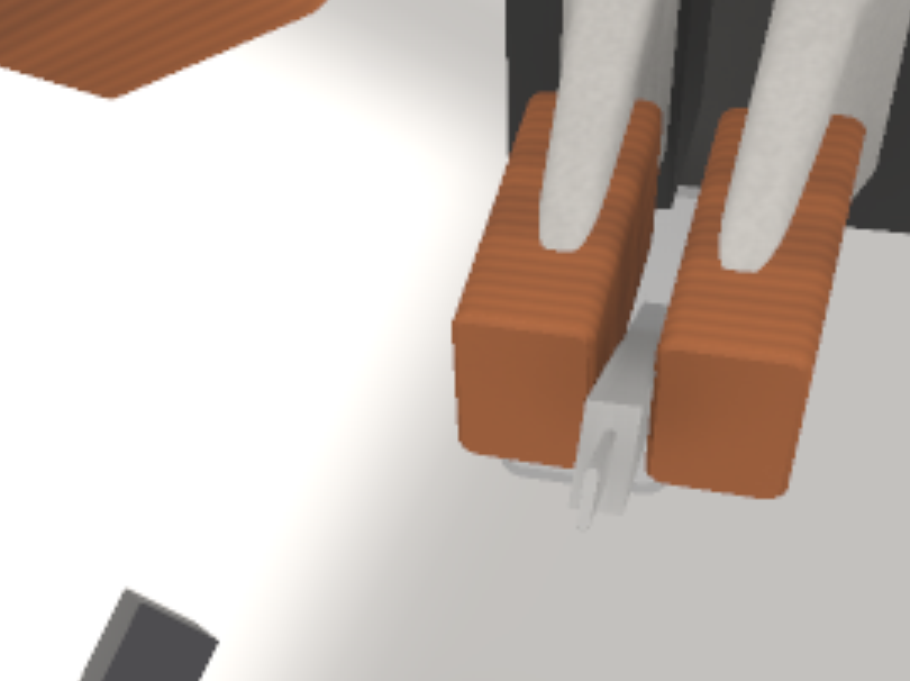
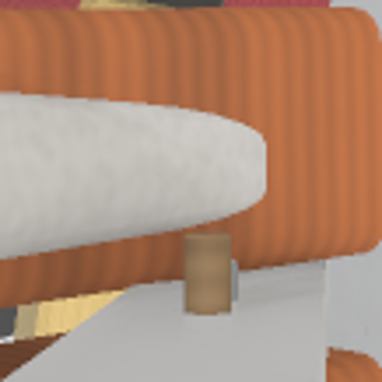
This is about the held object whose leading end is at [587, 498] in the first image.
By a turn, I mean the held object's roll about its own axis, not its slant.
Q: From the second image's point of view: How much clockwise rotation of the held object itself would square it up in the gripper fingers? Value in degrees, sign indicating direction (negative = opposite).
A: 0
